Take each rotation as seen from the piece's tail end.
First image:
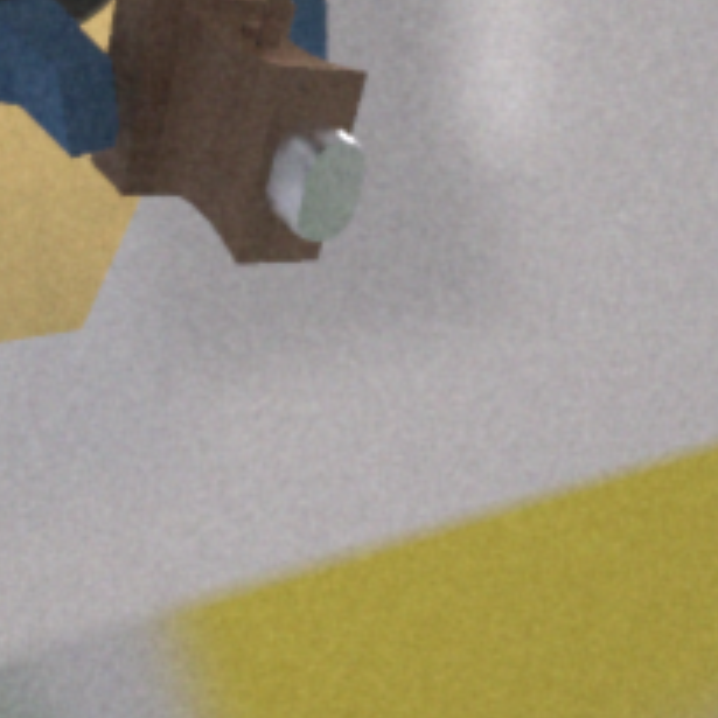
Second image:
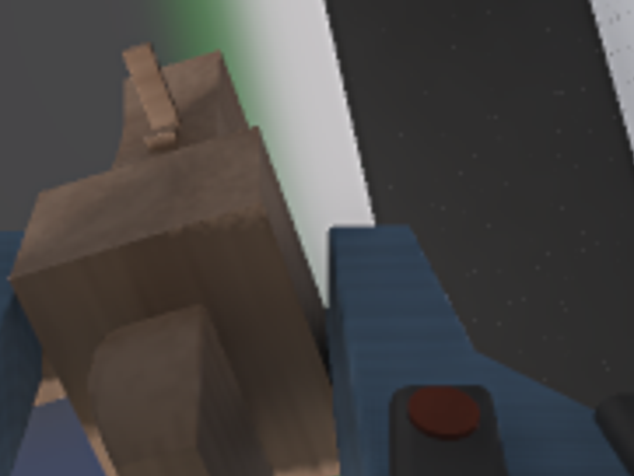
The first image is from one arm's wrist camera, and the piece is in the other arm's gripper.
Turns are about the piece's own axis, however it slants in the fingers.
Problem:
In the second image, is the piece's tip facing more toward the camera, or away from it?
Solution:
away
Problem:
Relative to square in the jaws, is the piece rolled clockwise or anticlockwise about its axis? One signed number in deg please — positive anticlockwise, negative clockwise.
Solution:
18.0
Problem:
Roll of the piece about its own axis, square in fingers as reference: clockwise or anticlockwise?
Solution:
anticlockwise
